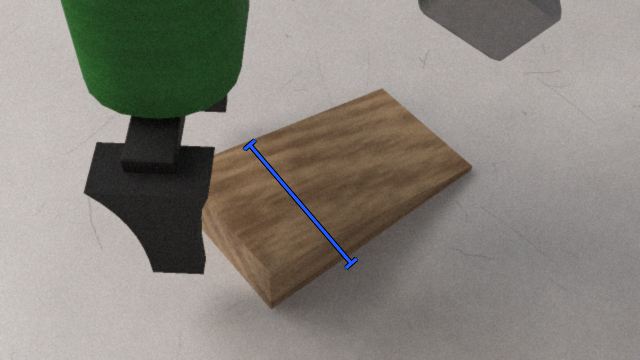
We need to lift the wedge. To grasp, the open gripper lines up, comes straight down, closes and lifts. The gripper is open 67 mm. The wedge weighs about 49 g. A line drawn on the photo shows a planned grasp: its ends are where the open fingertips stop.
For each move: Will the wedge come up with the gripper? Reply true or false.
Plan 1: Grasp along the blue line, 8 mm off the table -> true
